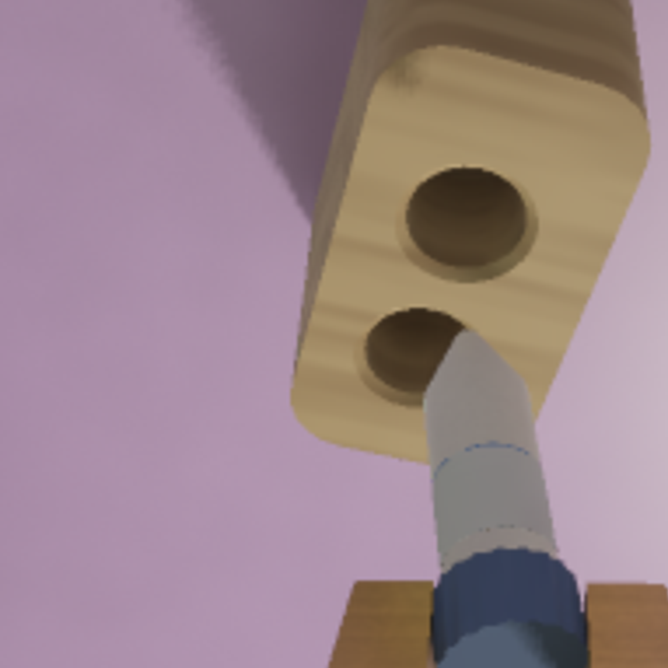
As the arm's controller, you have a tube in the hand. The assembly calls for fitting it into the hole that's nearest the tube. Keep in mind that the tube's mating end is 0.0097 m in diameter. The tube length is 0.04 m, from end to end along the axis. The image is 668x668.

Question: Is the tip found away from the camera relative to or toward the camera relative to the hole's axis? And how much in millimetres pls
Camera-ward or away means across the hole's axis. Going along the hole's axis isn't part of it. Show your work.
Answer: Tip at (467, 339), hole at (466, 225)
Gap along the axis ≈ 17.9 mm
Pushed straight in, it lands at (468, 228)
Its miss has a component of 3.1 px away from the camera
Scale that way ≈ 8.03 px/mm
Offset = 3.1 / 8.03 = 0.4 mm
Answer: Away, 0.4 mm
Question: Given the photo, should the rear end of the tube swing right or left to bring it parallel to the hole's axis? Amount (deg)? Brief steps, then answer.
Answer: Tip at (467, 339)
30 mm back along its center line: (500, 575)
If it were straight, that would be at (465, 575)
The difference has a component of 35.1 px right
At about 12.23 px/mm, that's 35.1 / 12.23 = 2.9 mm
Its rear end leans asin(2.9 / 30) = 6° that way, so its tip points left
Answer: Left, 6°
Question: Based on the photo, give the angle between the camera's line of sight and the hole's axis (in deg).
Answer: 35°
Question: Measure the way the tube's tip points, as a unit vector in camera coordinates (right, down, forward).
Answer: [-0.09, -0.72, 0.68]
